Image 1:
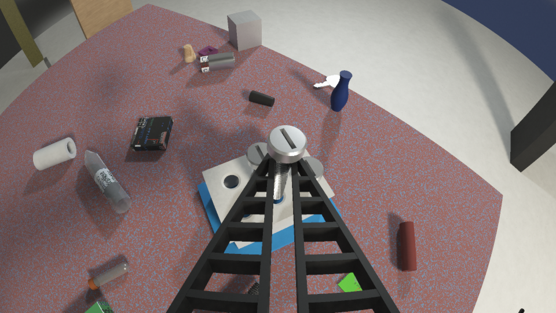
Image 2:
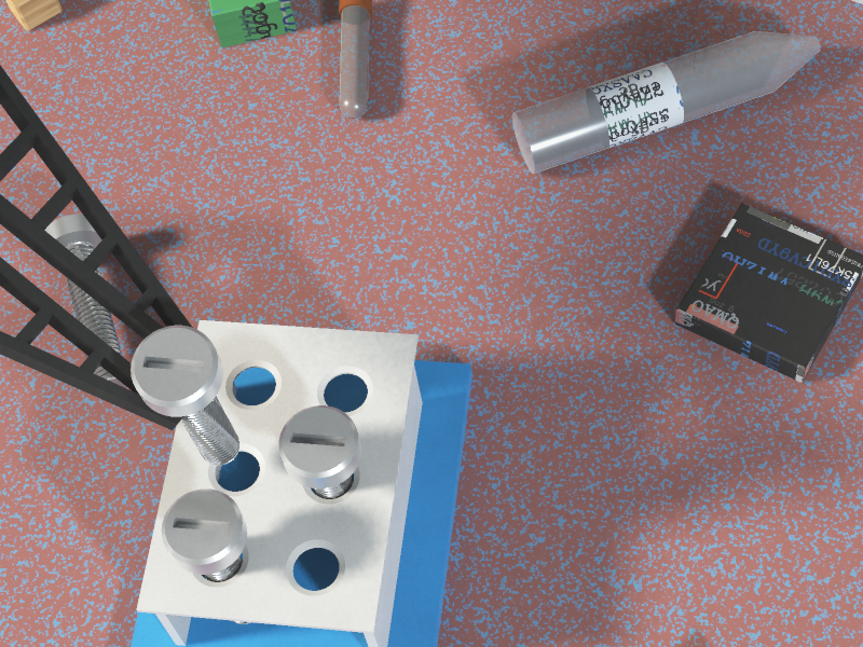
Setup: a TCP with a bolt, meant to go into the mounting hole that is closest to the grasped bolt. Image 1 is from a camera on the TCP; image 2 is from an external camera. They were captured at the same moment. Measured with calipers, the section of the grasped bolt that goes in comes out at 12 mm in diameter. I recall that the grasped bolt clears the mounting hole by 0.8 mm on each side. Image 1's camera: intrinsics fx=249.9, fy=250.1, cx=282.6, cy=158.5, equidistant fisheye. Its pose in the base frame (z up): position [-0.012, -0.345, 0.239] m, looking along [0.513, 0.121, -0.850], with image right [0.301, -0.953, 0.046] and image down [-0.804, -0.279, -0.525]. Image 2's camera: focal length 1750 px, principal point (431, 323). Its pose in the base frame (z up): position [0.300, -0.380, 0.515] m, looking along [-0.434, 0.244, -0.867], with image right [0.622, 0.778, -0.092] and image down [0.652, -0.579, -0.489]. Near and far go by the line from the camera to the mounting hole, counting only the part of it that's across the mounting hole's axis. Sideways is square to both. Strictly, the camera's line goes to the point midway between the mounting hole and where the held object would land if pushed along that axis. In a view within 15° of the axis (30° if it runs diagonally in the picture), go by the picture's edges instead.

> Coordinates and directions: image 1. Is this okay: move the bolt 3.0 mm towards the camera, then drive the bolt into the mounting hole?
No. That move goes the wrong way. Swing the bolt's tail end 5° left and 5° towards the camera, pivoting on its tip. Shift the bolt 3.0 mm away from the camera. Then push it straight in.
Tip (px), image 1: (275, 193)
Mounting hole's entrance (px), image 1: (275, 196)
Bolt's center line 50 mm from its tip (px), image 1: (284, 154)
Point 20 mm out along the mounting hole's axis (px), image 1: (275, 185)
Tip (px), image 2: (220, 446)
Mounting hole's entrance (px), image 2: (236, 469)
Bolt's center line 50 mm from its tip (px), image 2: (185, 385)
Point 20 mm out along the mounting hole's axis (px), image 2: (223, 440)
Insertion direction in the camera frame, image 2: [0.09, 0.49, 0.87]
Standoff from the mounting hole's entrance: 12.6 mm
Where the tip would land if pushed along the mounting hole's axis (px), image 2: (228, 465)
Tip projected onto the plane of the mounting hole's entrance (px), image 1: (275, 199)
